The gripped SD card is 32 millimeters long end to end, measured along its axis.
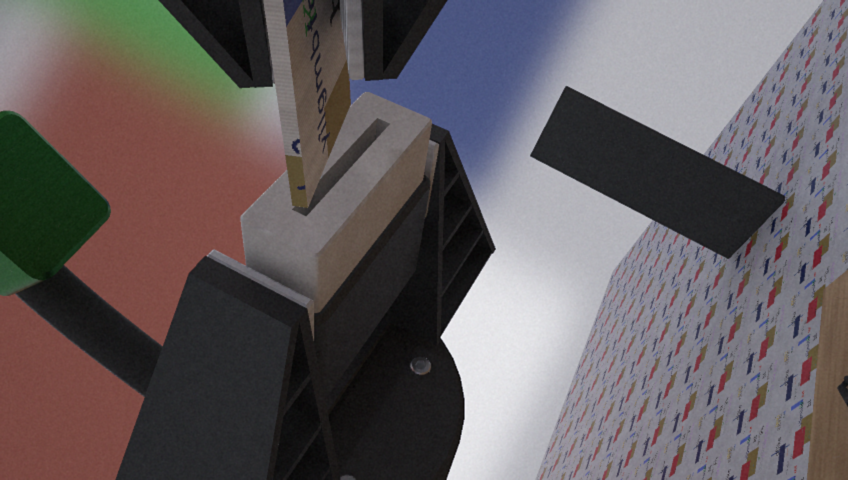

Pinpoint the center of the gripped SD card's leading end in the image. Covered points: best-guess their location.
(324, 151)
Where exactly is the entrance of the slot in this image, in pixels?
(344, 163)
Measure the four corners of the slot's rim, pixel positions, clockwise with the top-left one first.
(377, 117), (390, 123), (306, 216), (291, 209)
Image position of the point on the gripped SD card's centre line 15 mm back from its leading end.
(315, 57)
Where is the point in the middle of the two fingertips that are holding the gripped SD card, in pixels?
(315, 45)
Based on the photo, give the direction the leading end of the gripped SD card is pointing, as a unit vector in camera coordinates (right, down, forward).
[-0.03, 0.71, 0.70]
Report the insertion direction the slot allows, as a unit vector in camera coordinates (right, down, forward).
[-0.11, 0.64, 0.76]
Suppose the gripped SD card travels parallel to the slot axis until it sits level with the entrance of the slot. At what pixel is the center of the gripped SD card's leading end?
(323, 183)
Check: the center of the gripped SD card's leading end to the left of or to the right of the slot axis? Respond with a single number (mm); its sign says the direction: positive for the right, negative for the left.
-3.0
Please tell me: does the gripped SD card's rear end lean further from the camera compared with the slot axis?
yes
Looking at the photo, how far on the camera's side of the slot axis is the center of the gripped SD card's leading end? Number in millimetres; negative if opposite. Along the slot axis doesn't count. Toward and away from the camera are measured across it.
4.4
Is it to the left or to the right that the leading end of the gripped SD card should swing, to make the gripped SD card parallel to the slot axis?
left
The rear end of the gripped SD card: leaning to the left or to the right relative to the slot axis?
left
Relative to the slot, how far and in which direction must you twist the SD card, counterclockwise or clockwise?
Twist it 18° clockwise.
